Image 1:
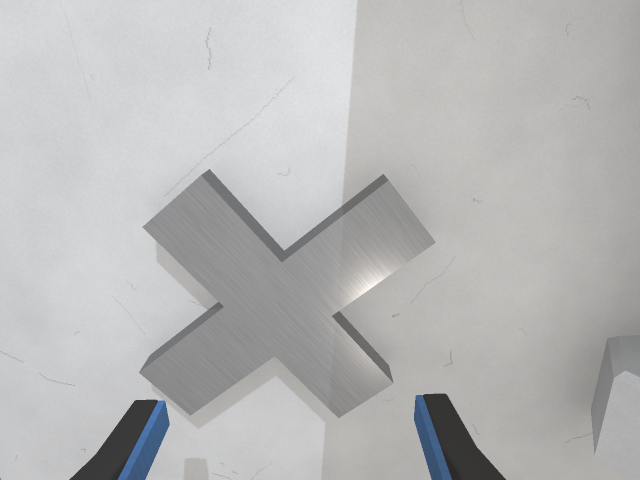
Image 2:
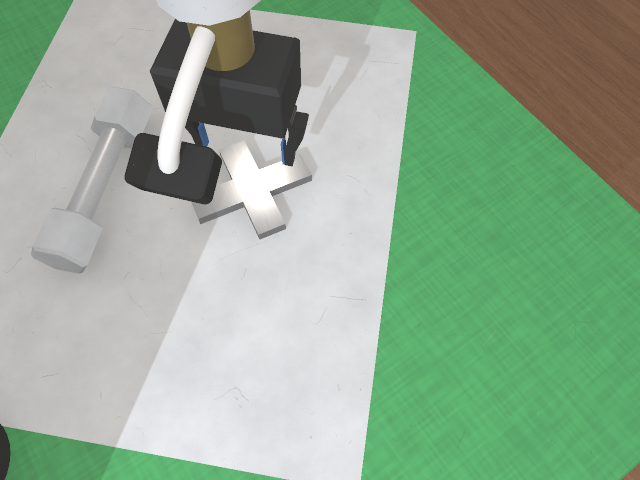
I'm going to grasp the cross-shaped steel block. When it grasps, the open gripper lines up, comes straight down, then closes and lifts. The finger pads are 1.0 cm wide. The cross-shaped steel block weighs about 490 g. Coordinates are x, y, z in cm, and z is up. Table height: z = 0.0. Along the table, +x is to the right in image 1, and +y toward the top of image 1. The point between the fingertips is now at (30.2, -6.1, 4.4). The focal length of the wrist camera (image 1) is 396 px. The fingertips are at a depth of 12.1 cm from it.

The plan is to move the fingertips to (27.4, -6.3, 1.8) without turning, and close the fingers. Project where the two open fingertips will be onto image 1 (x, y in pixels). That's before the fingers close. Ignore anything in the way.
(116, 363) and (321, 359)

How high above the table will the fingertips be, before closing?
1.8 cm

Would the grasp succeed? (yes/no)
no
